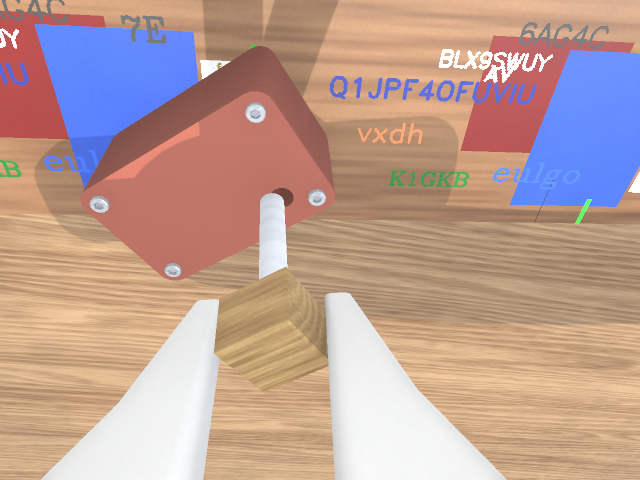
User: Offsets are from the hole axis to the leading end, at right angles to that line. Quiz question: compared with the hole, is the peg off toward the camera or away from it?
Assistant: Toward it
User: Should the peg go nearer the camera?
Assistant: No
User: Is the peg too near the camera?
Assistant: Yes
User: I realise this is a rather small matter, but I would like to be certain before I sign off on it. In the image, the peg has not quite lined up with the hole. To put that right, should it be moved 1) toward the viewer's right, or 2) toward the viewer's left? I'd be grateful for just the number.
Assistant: 1
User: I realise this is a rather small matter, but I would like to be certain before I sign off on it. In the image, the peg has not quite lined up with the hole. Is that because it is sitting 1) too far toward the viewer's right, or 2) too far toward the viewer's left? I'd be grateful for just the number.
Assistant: 2
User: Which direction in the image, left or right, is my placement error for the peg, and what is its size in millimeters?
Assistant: Left, 2.8 mm
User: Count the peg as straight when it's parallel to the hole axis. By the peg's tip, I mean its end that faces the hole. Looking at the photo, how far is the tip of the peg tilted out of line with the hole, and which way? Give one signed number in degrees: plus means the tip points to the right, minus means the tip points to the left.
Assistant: -2°
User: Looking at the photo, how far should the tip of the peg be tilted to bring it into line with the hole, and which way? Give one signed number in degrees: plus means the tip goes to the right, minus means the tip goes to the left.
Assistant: 2°
